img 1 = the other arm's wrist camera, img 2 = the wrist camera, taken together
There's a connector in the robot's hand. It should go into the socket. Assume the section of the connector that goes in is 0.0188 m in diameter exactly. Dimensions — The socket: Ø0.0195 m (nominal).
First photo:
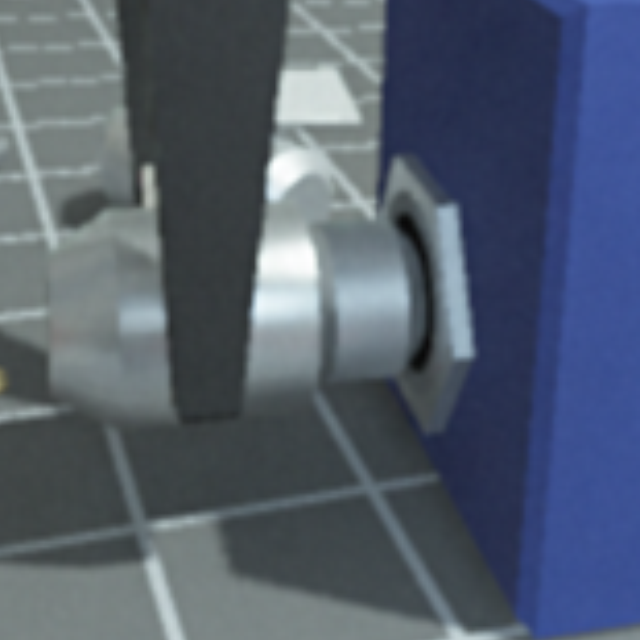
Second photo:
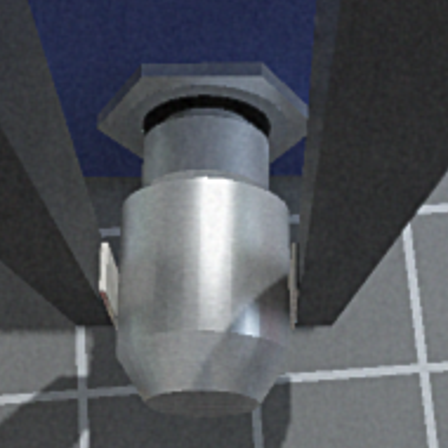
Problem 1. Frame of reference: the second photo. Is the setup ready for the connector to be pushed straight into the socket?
Yes. It's lined up and straight, so push it straight in.
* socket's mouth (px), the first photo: (410, 291)
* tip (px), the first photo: (408, 293)
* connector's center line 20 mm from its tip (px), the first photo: (246, 307)
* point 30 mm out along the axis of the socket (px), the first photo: (163, 313)
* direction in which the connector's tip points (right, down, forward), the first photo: [0.97, -0.04, 0.25]
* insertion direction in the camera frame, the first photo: [0.97, -0.04, 0.25]
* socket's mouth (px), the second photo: (206, 127)
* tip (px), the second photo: (206, 129)
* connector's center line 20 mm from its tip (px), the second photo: (204, 253)
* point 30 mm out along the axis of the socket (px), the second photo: (205, 316)
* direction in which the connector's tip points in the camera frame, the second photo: [0.00, -0.97, 0.26]
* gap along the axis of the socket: 0 mm
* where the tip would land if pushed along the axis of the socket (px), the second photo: (206, 128)
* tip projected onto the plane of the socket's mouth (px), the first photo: (410, 293)
